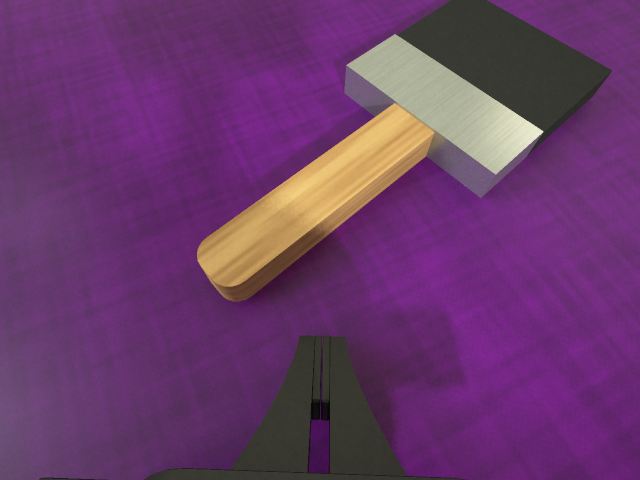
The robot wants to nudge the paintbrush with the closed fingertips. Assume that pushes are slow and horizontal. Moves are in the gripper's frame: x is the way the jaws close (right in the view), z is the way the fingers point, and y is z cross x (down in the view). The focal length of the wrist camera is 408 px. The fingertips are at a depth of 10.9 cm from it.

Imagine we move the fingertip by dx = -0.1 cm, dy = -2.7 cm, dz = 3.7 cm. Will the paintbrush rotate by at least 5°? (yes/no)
yes
